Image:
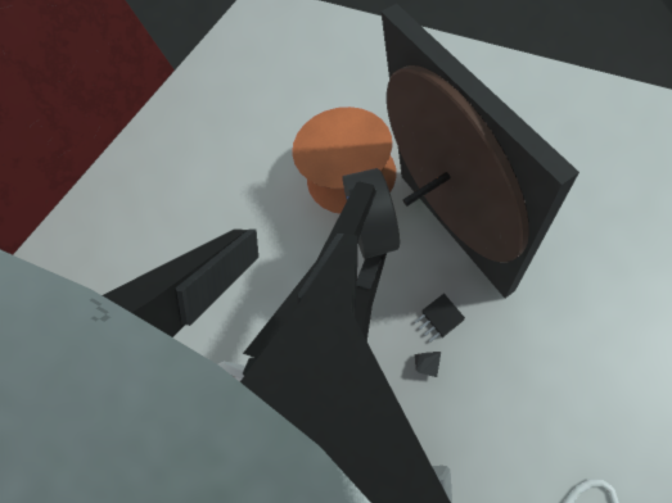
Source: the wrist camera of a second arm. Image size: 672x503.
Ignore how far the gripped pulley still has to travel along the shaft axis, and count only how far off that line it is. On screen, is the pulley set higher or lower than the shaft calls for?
higher

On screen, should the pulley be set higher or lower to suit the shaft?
lower

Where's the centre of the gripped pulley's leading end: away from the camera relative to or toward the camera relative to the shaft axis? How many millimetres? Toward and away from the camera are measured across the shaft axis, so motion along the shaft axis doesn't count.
Unclear from this view: probably between 4 mm toward and 8 mm away. I'd look again from closer, or from another side.

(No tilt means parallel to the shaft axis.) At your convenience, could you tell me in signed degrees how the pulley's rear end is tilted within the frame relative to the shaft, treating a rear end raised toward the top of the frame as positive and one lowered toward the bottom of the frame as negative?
+18.2°

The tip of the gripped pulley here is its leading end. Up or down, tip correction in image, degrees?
Up 18.2°

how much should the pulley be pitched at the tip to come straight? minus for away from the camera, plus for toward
-2.8°

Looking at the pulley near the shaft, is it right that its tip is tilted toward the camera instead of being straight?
Yes
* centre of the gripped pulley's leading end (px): (387, 209)
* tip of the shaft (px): (405, 202)
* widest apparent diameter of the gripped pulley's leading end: 85 px
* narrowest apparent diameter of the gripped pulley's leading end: 12 px
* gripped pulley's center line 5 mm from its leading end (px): (378, 211)
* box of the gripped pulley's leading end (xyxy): [376, 167, 400, 249]
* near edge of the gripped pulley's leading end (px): (393, 204)
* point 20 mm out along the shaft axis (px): (373, 223)
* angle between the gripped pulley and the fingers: 55.4°
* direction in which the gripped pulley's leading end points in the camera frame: [0.94, -0.25, 0.22]
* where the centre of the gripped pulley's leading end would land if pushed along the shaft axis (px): (402, 199)
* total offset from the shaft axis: 2 mm
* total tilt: 18.4°
